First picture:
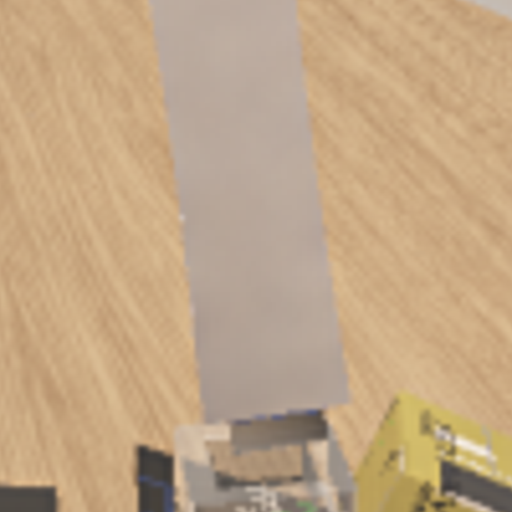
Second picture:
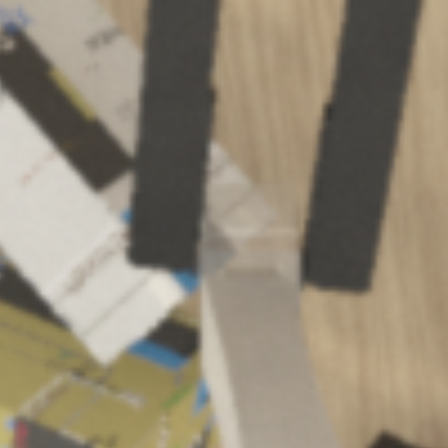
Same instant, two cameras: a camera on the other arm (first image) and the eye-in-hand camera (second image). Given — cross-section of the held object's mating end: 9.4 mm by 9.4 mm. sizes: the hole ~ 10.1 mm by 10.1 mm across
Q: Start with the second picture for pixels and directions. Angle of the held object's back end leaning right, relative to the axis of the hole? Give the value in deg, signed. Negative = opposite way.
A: 7
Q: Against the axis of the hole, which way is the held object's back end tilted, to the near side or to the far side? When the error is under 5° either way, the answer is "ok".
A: ok
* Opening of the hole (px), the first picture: (262, 457)
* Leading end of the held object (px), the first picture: (276, 425)
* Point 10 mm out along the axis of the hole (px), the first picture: (262, 368)
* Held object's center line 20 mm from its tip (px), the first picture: (252, 242)
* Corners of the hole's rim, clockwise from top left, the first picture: (206, 437), (302, 430), (320, 478), (219, 486)
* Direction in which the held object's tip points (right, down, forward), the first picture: [0.12, 0.86, 0.49]
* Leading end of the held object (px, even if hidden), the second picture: (241, 305)
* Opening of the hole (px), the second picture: (250, 296)
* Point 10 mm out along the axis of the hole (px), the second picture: (249, 323)
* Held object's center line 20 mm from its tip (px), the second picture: (255, 361)
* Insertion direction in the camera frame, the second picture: [-0.03, -0.50, 0.87]
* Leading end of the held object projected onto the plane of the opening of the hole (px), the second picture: (242, 296)
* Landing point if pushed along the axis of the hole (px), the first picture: (276, 456)
